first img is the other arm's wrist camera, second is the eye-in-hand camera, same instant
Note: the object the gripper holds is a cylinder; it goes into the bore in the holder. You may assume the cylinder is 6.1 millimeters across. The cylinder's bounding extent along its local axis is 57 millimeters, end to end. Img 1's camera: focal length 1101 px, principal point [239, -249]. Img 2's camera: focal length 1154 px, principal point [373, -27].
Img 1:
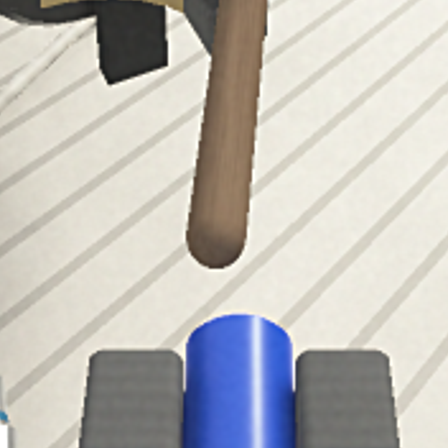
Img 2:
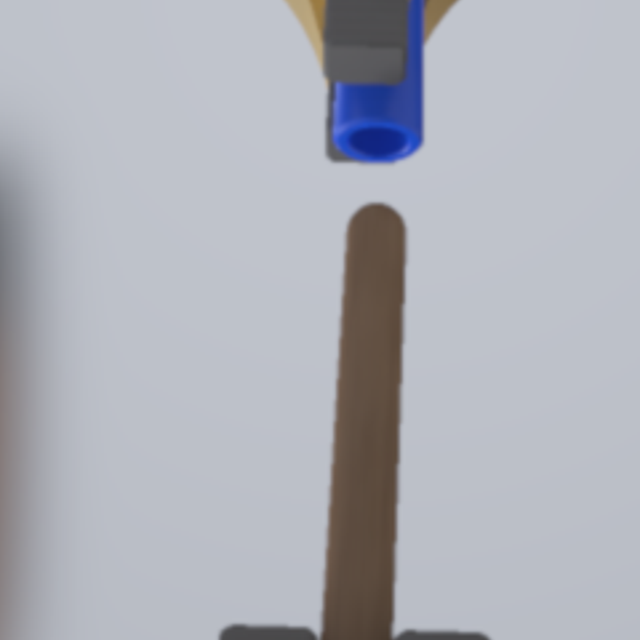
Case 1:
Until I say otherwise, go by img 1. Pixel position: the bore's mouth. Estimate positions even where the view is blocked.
[239, 344]
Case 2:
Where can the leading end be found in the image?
[213, 262]
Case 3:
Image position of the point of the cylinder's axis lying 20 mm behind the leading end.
[231, 105]
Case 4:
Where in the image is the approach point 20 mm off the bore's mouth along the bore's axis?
[239, 167]
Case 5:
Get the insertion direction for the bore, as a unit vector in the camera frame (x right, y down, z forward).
[0.00, 0.48, -0.88]
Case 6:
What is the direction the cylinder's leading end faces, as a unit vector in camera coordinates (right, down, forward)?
[-0.08, 0.50, -0.86]
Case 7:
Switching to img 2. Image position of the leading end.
[377, 205]
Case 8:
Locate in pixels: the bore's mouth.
[378, 143]
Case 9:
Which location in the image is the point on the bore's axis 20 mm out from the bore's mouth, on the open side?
[373, 324]
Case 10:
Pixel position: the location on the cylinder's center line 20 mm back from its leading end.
[367, 410]
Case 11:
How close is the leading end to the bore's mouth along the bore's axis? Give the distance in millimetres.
9 mm
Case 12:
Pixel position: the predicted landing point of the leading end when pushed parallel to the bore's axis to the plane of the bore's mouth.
[379, 131]
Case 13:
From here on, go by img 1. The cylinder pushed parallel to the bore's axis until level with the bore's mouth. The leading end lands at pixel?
[211, 345]
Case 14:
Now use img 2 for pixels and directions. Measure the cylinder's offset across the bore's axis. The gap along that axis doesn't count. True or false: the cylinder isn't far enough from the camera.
True
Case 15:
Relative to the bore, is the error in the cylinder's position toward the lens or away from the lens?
Toward the lens
